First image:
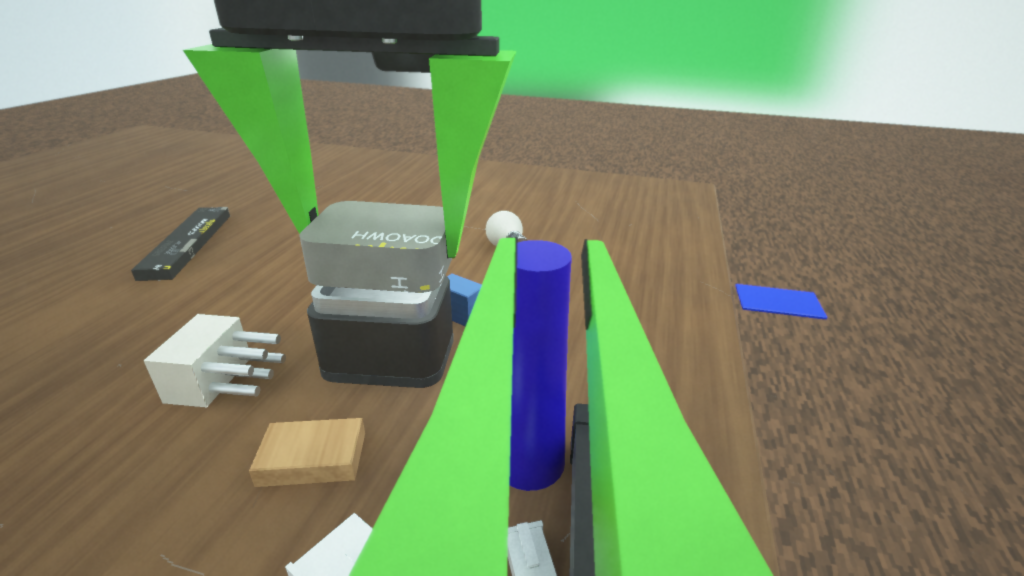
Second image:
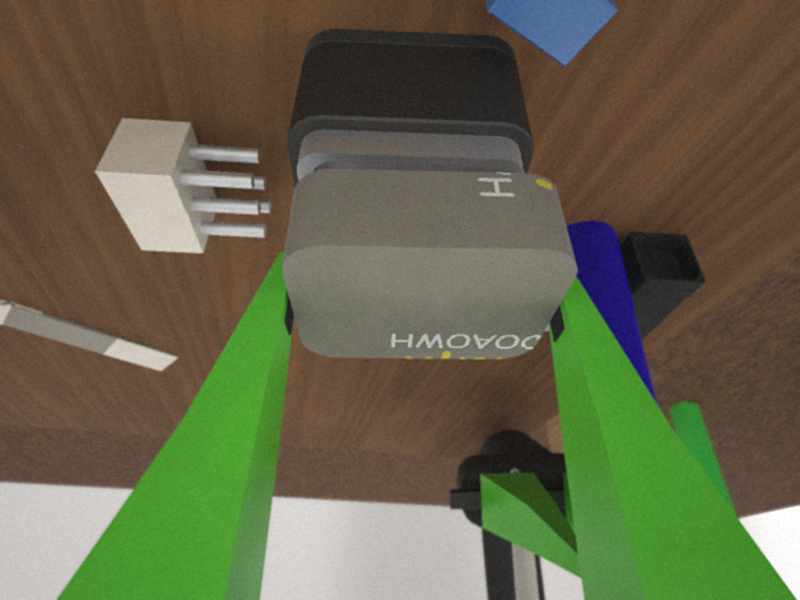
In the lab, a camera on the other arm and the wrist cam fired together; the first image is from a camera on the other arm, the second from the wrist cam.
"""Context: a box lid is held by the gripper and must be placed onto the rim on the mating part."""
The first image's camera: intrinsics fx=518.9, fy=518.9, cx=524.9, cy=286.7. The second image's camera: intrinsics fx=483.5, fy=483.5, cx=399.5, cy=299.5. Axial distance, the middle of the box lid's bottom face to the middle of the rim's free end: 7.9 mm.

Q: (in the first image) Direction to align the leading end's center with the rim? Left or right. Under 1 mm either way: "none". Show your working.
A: Leading end at [385, 264], rim at [379, 278]
Gap along the axis ≈ 7.9 mm
Pushed straight on, it lands at [387, 278]
Its miss has a component of 7.1 px right
Scale that way ≈ 2.15 px/mm
Offset = 7.1 / 2.15 = 3.3 mm
So: Left

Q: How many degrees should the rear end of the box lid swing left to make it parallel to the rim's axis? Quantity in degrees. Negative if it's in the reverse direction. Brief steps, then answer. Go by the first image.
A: Leading end at [385, 264]
20 mm back along its center line: [380, 225]
If it were straight, that would be at [380, 225]
The difference has a component of 0.8 px right
At about 2.28 px/mm, that's 0.8 / 2.28 = 0.4 mm
Its rear end leans asin(0.4 / 20) = 1° that way, so its leading end points left
So: 1

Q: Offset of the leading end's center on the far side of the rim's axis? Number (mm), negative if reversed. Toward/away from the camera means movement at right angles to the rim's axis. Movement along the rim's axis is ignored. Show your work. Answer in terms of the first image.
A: The first image: leading end at [385, 264], rim at [379, 278]
The second image: leading end at [421, 241], rim at [407, 218]
Let g be the gap along the axis, d the offset away from the first image's camera, and s the offset to the right in the first image
s ≈ 3.3 mm
In the first image it looks 6.4 mm out along the axis: 0.88 g + 0.48 d = 6.4
In the second image it looks 5.9 mm out along the axis: 0.73 g - 0.65 d - 0.21 s = 5.9
Solving: g = 7.9 mm, d = -1.2 mm
So: -1.2

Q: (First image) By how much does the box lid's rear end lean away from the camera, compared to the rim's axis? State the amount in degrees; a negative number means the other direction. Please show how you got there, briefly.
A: Leading end at [385, 264]
20 mm back along its center line: [380, 225]
If it were straight, that would be at [380, 225]
The difference has a component of 0.1 px towards the camera
At about 0.88 px/mm, that's 0.1 / 0.88 = 0.1 mm
Its rear end leans asin(0.1 / 20) = 0° that way
So: 0

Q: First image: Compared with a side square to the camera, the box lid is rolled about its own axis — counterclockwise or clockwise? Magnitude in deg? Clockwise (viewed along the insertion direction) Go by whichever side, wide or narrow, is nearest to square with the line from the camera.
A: 20 degrees clockwise
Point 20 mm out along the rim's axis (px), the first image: [374, 241]
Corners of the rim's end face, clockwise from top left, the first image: [340, 256], [444, 261], [425, 304], [306, 297]
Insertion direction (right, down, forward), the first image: [-0.02, 0.86, 0.51]
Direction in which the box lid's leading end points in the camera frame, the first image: [-0.04, 0.86, 0.51]
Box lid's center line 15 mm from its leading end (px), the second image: [423, 290]
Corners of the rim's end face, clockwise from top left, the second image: [293, 151], [530, 160], [494, 267], [313, 262]
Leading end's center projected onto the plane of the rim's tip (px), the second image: [421, 218]

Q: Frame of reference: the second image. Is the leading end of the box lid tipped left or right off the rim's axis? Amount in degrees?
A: 1 degree left
